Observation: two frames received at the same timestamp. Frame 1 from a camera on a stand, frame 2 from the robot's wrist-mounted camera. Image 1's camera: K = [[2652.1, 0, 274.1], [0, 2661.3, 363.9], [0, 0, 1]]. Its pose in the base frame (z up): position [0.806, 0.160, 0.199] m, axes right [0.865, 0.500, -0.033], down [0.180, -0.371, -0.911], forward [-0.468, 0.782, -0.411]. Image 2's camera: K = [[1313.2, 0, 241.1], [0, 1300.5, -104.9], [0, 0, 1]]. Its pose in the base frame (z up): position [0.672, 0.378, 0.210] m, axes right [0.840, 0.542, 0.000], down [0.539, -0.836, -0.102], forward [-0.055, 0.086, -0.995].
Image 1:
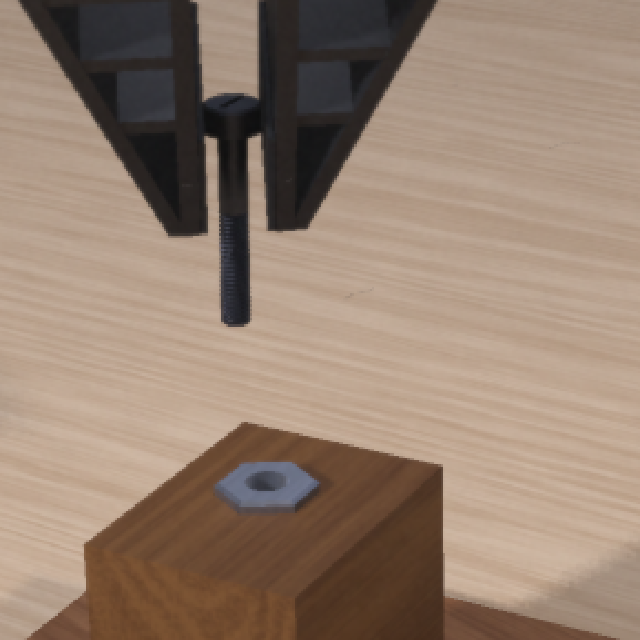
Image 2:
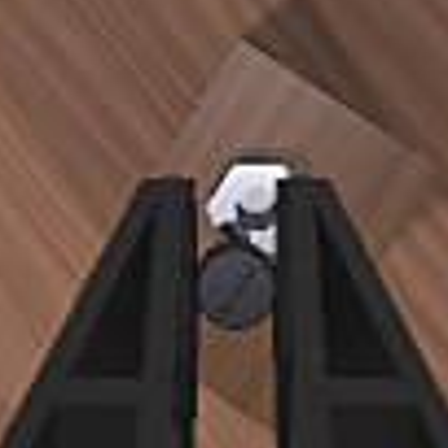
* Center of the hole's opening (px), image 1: (266, 481)
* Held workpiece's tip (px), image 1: (236, 321)
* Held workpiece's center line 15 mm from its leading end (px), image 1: (233, 176)
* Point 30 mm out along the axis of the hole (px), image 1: (256, 200)
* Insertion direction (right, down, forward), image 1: [0.03, 0.91, 0.41]
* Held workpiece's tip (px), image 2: (231, 236)
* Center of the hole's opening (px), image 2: (257, 208)
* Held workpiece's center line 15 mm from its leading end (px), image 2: (234, 268)
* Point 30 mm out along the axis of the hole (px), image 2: (262, 263)
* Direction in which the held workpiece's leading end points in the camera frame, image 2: [-0.02, 0.10, 0.99]
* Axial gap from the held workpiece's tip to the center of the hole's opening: 17.5 mm
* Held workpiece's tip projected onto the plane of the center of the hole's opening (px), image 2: (233, 208)
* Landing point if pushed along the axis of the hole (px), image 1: (243, 482)
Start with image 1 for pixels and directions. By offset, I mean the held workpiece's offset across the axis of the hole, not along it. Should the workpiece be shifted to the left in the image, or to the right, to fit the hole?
It should be shifted to the right.
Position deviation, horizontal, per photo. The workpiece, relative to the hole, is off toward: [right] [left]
Left
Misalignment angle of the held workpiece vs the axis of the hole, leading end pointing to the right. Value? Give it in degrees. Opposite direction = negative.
-1.2
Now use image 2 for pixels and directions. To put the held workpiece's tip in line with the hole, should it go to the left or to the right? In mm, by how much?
2.4 mm right
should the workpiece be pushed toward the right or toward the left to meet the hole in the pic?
toward the right
